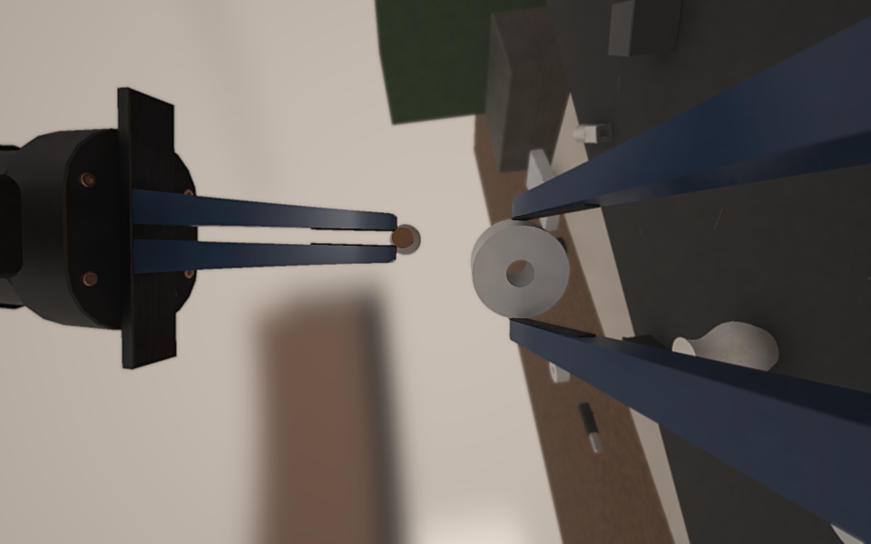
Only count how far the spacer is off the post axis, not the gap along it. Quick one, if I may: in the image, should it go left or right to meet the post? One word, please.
left
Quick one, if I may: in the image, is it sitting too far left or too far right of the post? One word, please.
right
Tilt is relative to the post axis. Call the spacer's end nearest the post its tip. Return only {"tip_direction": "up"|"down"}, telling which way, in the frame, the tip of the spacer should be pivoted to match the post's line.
{"tip_direction": "down"}
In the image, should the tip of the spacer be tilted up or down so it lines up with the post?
down
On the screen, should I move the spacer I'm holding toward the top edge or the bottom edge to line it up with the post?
top
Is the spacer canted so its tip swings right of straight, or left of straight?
Right
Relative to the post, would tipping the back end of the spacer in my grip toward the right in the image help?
Yes
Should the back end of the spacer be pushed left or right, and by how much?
Right, 6°
